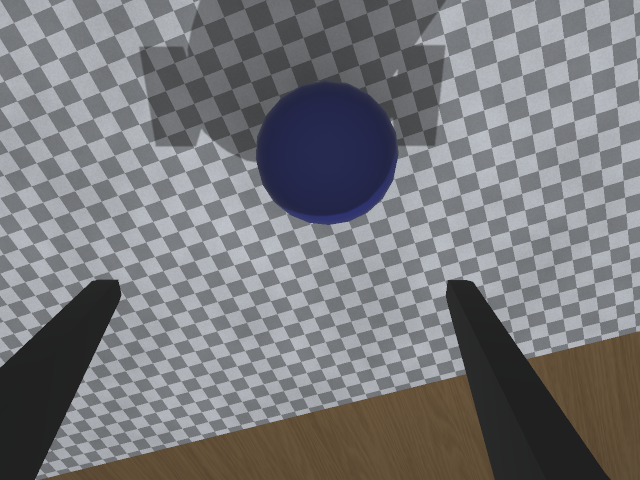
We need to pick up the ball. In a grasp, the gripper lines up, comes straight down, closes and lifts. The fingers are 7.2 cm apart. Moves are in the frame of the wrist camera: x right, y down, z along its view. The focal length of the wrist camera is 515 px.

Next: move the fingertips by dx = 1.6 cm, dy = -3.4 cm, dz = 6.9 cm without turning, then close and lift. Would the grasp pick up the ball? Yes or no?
No
